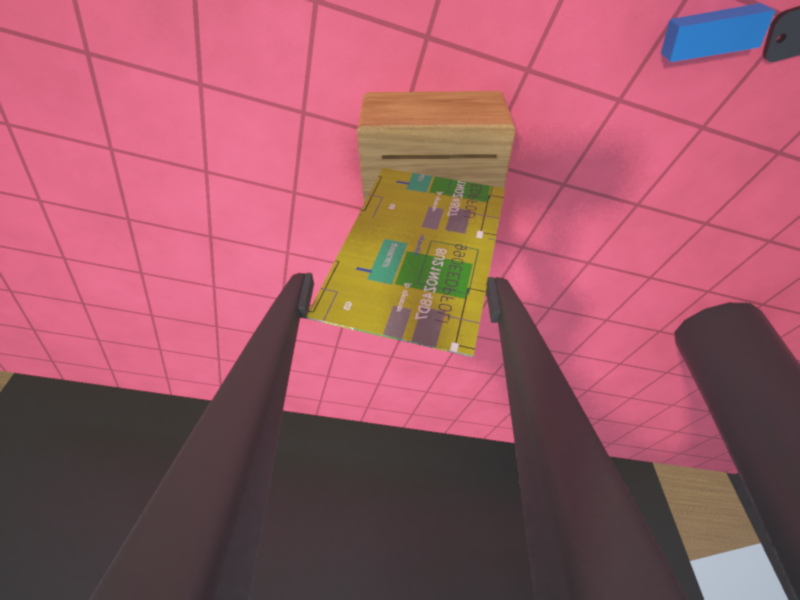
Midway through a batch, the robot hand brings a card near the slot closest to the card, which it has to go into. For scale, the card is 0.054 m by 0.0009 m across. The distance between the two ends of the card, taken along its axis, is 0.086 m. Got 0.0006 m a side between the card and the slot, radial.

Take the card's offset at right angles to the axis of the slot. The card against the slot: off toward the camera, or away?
toward the camera

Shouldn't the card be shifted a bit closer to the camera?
No

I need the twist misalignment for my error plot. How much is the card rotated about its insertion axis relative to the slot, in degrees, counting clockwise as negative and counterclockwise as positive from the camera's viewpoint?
-2°

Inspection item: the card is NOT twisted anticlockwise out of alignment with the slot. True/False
True

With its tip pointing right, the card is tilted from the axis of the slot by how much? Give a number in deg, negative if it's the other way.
14

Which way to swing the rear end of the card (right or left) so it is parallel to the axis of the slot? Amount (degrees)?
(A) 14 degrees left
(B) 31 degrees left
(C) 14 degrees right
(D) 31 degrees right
C

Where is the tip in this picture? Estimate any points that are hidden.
(442, 178)

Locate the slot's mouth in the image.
(439, 157)

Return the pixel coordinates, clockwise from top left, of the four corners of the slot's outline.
(382, 155), (497, 155), (496, 159), (382, 159)

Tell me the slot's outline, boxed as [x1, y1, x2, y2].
[382, 155, 497, 159]

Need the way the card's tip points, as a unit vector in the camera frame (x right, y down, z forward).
[0.26, -0.75, 0.61]

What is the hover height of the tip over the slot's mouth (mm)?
23.5

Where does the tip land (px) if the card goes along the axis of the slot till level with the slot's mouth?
(439, 150)
